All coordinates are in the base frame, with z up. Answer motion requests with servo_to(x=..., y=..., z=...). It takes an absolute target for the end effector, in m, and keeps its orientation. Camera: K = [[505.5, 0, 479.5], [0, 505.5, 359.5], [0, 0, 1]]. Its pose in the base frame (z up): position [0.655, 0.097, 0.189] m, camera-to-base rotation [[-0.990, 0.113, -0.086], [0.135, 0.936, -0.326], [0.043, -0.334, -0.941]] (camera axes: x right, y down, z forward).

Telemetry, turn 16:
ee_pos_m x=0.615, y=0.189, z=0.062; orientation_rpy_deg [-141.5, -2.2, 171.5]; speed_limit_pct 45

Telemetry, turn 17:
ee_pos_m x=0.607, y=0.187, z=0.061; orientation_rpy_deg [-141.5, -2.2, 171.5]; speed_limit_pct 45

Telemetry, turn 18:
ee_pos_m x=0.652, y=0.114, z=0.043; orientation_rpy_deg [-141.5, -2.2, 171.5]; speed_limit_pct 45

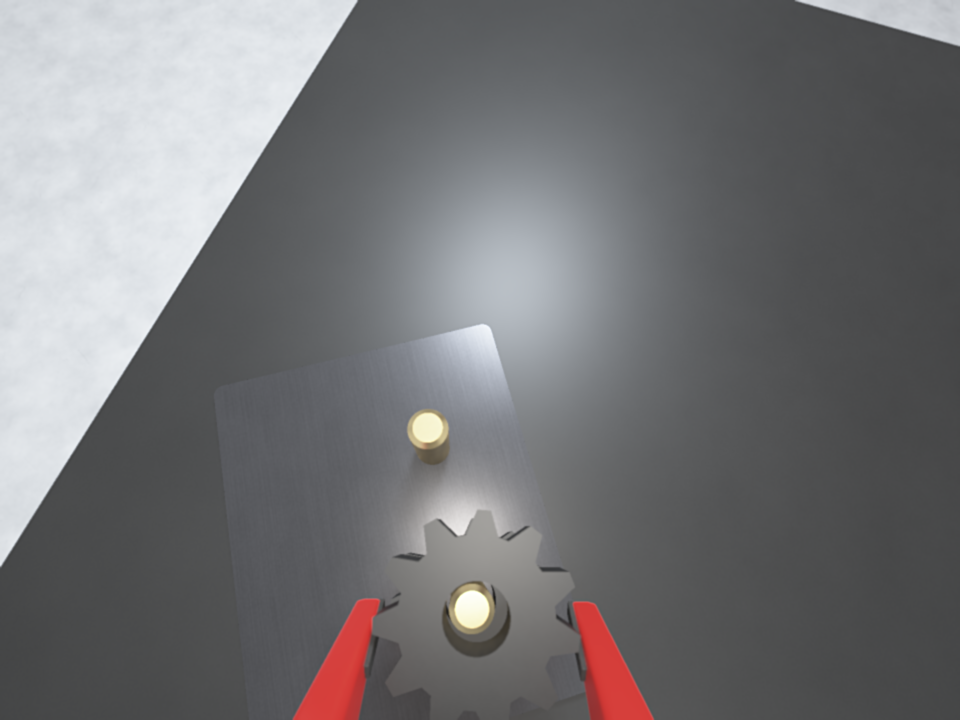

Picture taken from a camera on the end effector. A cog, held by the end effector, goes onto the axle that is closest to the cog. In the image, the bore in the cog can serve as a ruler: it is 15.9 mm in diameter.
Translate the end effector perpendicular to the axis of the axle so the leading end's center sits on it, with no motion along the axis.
servo_to(x=0.653, y=0.115, z=0.043)
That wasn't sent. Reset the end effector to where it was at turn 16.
servo_to(x=0.615, y=0.189, z=0.062)
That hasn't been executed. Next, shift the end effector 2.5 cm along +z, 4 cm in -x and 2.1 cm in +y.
servo_to(x=0.612, y=0.135, z=0.068)
